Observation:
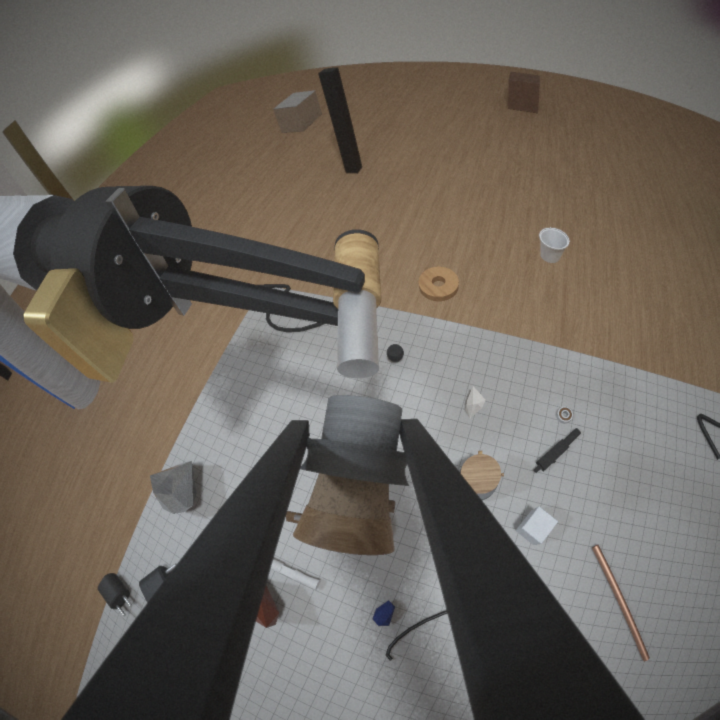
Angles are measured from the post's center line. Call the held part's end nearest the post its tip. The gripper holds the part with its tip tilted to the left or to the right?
The tip is tilted to the right.

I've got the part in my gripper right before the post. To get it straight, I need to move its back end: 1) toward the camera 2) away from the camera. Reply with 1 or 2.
1

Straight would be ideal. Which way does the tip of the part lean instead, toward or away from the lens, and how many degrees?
Toward the lens, 12°

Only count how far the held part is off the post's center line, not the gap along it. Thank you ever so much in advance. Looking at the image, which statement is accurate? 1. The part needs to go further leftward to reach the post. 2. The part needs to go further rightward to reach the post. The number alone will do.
1

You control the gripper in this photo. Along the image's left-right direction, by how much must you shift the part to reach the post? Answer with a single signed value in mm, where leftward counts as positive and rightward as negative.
+2.4 mm
